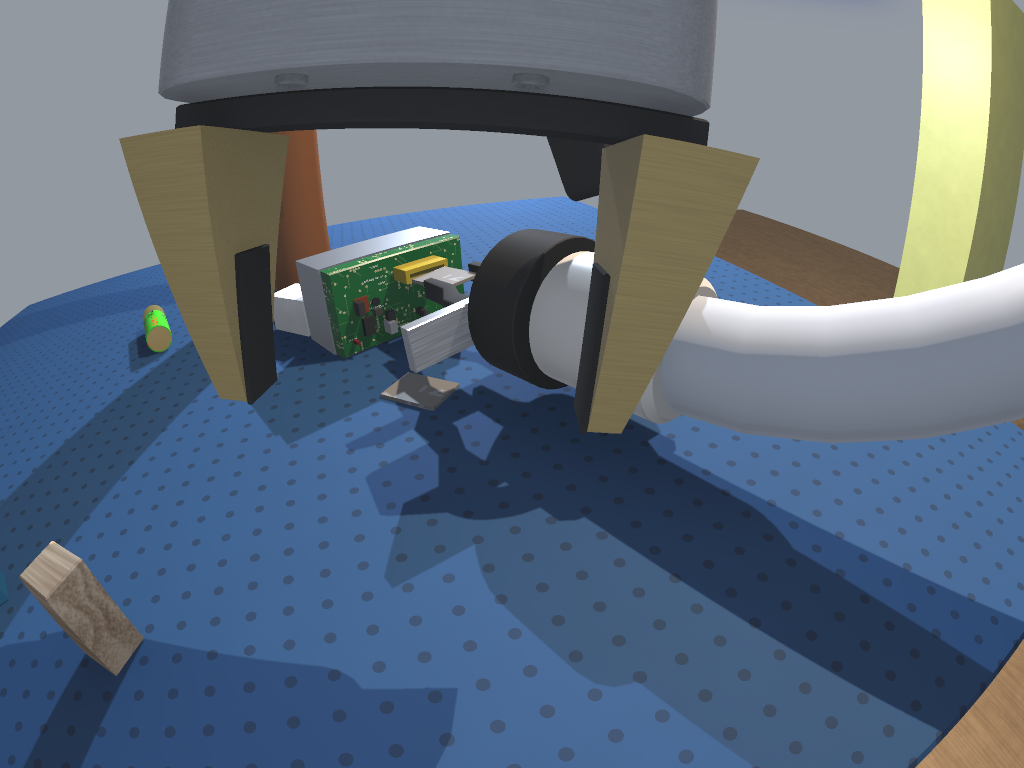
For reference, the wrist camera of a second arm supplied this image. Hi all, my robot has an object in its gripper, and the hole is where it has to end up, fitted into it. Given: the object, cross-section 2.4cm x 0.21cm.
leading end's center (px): (428, 274)
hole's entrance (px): (427, 271)
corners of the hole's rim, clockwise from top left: (409, 274), (444, 263), (444, 268), (410, 279)
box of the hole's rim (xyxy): [409, 263, 444, 279]
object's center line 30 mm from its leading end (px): (460, 281)
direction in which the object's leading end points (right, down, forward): [-0.69, -0.29, 0.67]
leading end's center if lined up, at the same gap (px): (430, 272)
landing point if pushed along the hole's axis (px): (425, 273)

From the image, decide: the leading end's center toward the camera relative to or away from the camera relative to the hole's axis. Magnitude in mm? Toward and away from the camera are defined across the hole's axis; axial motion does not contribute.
toward, 0.8 mm

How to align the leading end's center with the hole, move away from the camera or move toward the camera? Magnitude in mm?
away, 0.8 mm

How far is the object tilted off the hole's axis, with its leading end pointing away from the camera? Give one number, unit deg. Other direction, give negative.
2

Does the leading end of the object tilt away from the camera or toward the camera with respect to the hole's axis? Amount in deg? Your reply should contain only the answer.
away, 2°

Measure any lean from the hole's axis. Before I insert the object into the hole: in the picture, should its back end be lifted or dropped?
Dropped

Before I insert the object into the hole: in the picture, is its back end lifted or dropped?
Lifted
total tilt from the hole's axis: 3°
